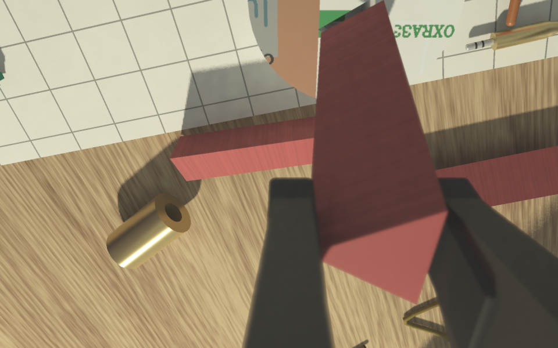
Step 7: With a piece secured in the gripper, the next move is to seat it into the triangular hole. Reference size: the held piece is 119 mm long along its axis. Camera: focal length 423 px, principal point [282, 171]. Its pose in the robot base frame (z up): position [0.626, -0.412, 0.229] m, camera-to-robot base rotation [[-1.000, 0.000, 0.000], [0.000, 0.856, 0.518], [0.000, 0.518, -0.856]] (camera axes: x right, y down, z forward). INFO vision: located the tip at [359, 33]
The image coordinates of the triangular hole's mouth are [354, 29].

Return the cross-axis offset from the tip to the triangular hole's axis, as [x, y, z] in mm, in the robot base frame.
[0.1, 1.1, 0.0]
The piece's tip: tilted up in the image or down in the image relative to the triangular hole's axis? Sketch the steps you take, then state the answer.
Tip at [359, 33]
50 mm back along its center line: [366, 91]
If it were straight, that would be at [384, 72]
The difference has a component of 19.7 px down in the image
At about 3.09 px/mm, that's 19.7 / 3.09 = 6.4 mm
Its rear end leans asin(6.4 / 50) = 7° that way, so its tip points up in the image
Final answer: Up
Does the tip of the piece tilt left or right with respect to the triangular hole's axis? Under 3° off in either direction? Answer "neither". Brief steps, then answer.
Tip at [359, 33]
50 mm back along its center line: [366, 91]
If it were straight, that would be at [384, 72]
The difference has a component of 15.1 px left
At about 3.19 px/mm, that's 15.1 / 3.19 = 4.7 mm
Its rear end leans asin(4.7 / 50) = 5° that way, so its tip points right
Final answer: Right
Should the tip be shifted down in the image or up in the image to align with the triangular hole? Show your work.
Tip at [359, 33], triangular hole at [354, 29]
Gap along the axis ≈ 12.4 mm
Pushed straight in, it lands at [355, 27]
Its miss has a component of 2.5 px up in the image
Scale that way ≈ 2.37 px/mm
Offset = 2.5 / 2.37 = 1.1 mm
Final answer: Down
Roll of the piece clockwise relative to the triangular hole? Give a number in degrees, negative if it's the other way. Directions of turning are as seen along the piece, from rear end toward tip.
0
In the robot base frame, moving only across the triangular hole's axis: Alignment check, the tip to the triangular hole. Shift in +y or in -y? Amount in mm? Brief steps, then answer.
Move right ≈ -0.1 mm, along [-1.00, 0.00, 0.00]
Move down in the image ≈ 1.1 mm, along [0.00, 1.00, 0.00]
y: -0.1 × 0.0 + 1.1 × 1.0 = 1.1 mm
Final answer: +y, 1.1 mm
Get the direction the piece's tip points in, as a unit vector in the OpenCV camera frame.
[0.09, -0.62, 0.78]
